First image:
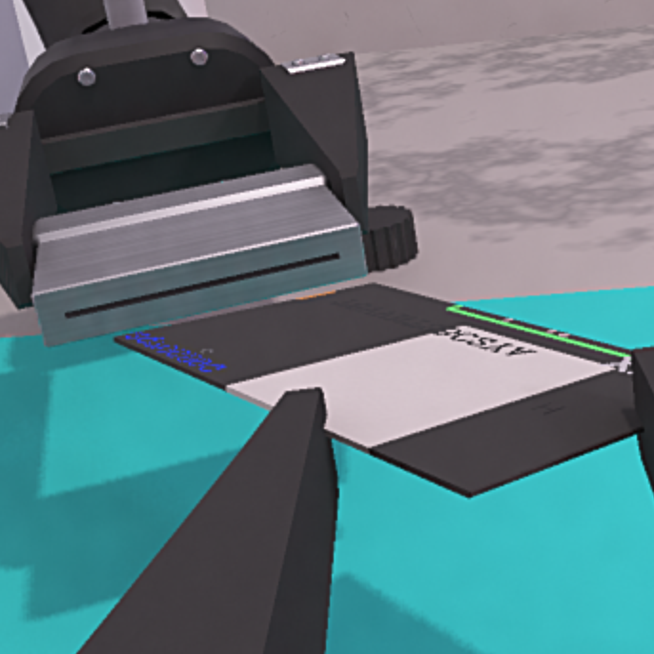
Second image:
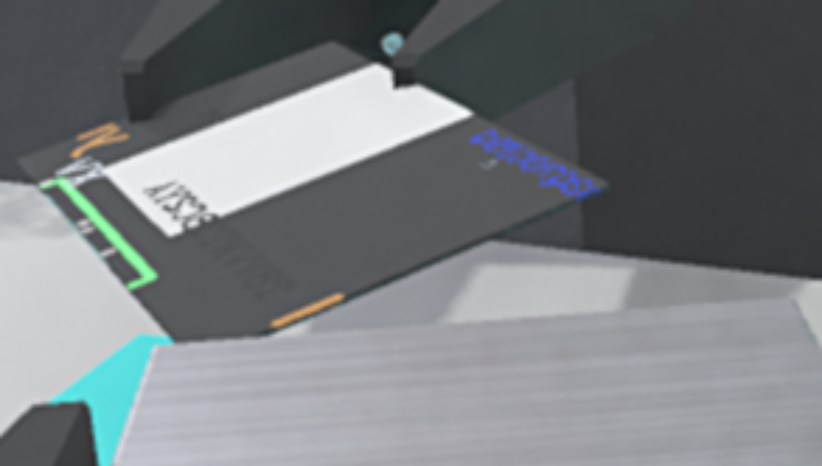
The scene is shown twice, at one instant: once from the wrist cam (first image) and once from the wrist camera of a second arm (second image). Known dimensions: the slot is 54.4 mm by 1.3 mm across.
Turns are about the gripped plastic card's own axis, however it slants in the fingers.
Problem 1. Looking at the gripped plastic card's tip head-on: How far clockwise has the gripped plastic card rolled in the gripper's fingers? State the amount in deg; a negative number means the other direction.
-8
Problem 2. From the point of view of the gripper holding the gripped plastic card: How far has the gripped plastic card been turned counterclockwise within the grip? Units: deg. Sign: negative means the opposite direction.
-8
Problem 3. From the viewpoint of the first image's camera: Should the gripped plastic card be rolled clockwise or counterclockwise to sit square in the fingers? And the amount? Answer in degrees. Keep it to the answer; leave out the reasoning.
8° counterclockwise
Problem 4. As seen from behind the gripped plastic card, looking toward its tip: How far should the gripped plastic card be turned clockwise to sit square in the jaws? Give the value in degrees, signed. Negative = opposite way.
-8
